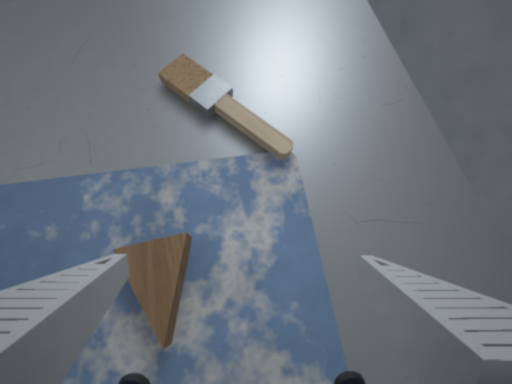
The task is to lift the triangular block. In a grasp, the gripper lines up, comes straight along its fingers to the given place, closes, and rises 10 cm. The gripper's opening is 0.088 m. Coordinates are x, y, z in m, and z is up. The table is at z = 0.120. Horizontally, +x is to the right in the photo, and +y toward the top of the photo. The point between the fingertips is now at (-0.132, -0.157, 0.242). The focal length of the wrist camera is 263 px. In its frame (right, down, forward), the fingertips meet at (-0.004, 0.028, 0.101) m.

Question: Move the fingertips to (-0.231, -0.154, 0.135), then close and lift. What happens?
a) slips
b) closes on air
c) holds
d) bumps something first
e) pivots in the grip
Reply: d
